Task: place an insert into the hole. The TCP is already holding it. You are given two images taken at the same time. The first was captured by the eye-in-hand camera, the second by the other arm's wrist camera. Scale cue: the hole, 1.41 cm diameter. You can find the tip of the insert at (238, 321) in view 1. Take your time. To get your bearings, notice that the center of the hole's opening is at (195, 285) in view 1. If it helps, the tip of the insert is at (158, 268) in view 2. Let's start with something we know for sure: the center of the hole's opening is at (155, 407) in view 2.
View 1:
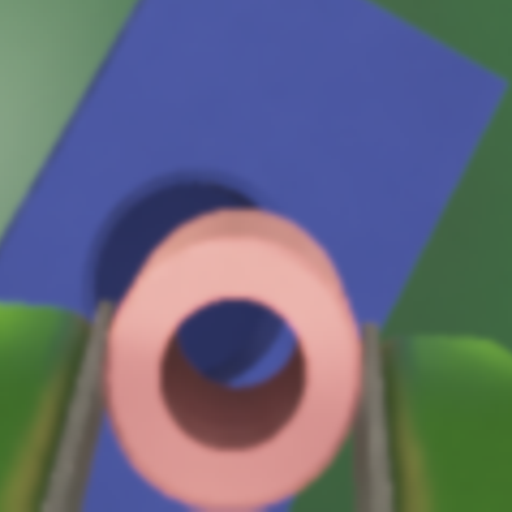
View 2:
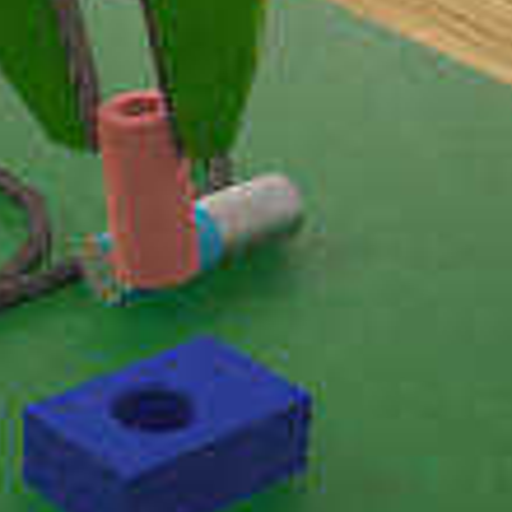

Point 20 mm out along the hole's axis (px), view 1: (227, 300)
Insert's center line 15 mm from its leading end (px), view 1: (235, 348)
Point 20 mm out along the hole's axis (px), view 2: (159, 298)
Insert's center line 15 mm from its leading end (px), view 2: (148, 180)
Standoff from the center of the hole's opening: 25.6 mm
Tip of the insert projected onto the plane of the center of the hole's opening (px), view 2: (153, 409)
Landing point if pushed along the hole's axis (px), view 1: (195, 299)

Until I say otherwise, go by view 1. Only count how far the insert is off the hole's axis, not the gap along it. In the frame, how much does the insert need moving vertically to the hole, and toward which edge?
0.9 mm, toward the top edge

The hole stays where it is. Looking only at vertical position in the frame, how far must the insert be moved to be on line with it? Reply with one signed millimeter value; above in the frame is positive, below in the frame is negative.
+0.9 mm

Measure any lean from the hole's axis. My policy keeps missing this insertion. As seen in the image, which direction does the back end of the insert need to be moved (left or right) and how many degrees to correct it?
Right, 7 degrees

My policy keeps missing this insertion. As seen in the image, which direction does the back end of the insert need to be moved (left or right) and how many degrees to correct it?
Right, 7 degrees

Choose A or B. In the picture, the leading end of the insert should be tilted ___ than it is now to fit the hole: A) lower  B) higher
A

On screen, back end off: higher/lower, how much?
Lower, 2°

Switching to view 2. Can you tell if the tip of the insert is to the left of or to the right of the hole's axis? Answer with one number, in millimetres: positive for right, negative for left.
-0.3
